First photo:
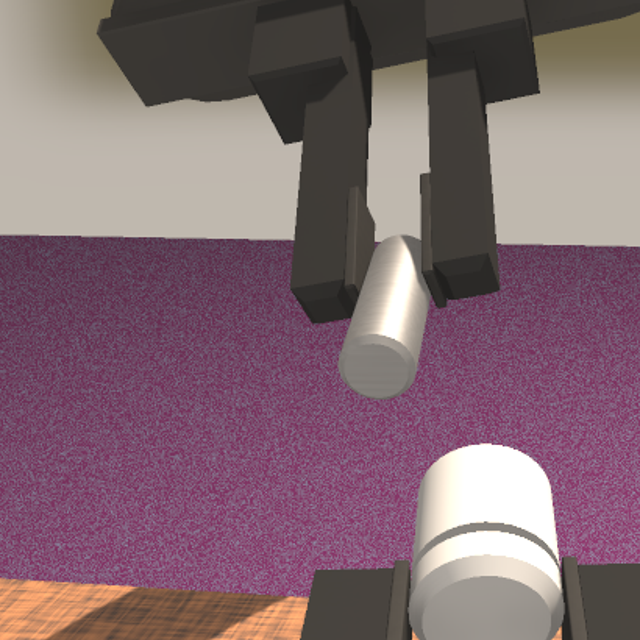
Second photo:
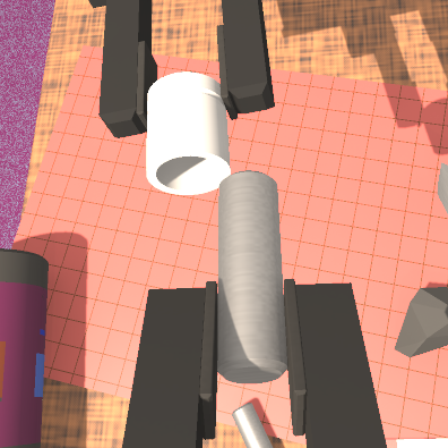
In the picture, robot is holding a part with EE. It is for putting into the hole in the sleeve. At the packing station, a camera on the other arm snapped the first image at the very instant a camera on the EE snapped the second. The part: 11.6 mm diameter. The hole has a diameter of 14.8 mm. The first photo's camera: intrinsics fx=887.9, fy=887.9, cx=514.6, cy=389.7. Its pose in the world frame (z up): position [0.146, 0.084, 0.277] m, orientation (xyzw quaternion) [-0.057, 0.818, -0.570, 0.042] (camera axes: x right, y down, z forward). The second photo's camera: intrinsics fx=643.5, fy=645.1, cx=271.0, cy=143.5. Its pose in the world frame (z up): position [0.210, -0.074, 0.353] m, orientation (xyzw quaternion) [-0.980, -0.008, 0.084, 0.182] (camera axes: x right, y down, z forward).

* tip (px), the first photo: (376, 371)
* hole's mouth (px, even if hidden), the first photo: (485, 498)
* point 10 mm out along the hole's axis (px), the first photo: (484, 457)
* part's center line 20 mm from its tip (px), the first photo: (393, 306)
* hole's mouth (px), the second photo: (188, 174)
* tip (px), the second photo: (248, 183)
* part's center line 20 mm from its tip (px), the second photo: (250, 278)
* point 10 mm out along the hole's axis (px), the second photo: (189, 212)
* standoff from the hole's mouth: 13.4 mm
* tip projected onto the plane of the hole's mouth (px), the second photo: (243, 128)
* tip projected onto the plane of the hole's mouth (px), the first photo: (366, 421)
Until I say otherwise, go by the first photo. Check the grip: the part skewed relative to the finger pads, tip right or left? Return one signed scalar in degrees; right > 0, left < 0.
0
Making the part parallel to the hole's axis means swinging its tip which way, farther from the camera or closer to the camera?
closer
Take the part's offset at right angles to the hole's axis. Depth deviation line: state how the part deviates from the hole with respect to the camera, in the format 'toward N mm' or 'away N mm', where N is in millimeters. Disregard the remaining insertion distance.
toward 11.8 mm
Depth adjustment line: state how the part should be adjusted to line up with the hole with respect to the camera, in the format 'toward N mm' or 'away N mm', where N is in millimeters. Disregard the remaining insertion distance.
away 11.8 mm
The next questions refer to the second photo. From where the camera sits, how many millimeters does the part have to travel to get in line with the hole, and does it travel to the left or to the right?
12.3 mm, to the left
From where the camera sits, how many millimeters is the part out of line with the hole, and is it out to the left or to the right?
12.3 mm, to the right
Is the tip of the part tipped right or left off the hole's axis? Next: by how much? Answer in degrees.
3° right
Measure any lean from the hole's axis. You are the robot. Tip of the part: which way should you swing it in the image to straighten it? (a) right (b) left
b
